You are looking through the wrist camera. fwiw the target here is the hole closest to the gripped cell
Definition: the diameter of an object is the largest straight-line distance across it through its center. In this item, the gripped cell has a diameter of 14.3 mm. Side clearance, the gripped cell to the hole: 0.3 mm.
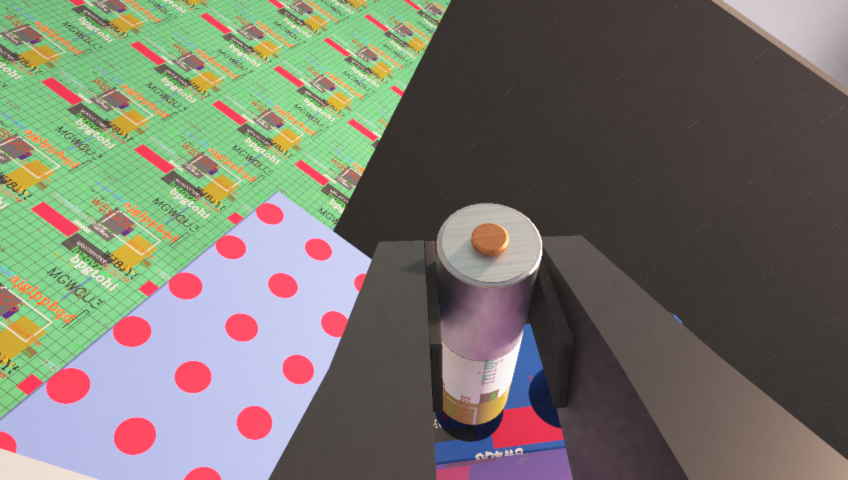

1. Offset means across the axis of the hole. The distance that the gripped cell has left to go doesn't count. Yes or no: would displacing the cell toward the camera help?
No
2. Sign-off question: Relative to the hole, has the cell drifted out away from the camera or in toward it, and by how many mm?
In toward the camera, 1.0 mm
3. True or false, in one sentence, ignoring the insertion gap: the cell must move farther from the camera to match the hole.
True, it must move farther from the camera.
